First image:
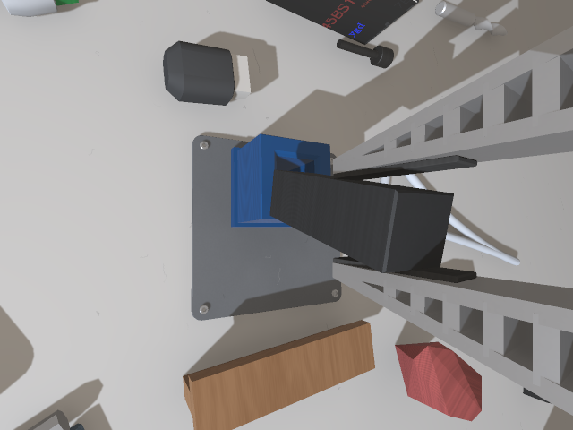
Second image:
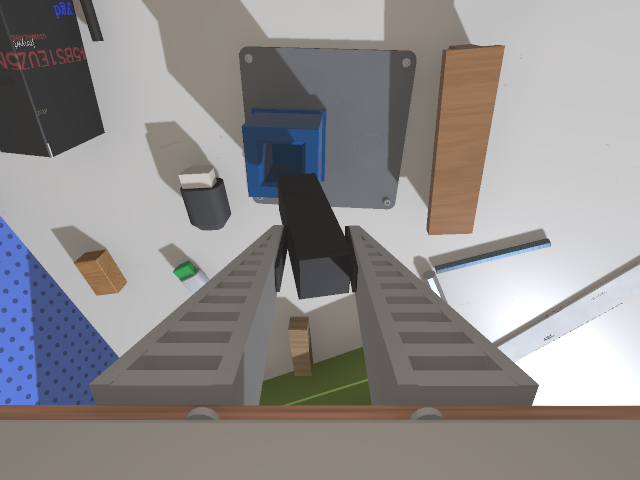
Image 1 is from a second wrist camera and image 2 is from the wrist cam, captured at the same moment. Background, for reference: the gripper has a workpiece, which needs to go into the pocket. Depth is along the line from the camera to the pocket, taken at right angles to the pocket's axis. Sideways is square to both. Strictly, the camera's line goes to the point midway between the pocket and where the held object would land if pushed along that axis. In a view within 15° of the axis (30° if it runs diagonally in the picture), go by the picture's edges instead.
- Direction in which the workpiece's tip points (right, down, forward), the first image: [-0.43, -0.19, 0.88]
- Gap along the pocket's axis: 10.4 mm
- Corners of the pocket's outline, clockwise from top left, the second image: (260, 144), (301, 146), (301, 184), (263, 183)
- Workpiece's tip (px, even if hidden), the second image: (296, 191)
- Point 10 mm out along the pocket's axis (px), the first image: (309, 175)
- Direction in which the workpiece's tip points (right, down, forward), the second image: [-0.20, -0.56, 0.80]
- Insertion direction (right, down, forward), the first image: [-0.47, 0.07, 0.88]
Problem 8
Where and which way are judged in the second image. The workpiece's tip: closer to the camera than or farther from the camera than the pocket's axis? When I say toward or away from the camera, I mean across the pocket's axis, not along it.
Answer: Farther
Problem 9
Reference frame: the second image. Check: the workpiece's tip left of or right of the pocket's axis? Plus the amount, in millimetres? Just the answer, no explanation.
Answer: 11.6 mm right
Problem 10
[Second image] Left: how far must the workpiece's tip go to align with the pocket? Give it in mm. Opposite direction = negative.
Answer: +11.6
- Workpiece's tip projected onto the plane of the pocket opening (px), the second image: (298, 183)
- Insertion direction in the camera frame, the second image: [0.06, -0.53, 0.84]
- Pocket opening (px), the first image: (298, 179)
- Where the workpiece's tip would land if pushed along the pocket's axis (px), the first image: (280, 196)
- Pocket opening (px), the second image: (281, 165)
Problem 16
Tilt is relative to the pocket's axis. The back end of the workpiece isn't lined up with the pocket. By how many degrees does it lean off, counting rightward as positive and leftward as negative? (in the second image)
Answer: +15°
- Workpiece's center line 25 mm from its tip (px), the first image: (322, 203)
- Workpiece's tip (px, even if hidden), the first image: (291, 193)
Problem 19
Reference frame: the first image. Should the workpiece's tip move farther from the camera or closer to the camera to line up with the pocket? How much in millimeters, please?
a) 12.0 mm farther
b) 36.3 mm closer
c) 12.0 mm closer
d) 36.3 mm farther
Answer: a
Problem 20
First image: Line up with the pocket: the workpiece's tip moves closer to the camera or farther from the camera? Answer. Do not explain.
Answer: Farther
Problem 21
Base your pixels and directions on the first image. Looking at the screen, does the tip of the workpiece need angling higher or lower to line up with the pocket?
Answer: Lower
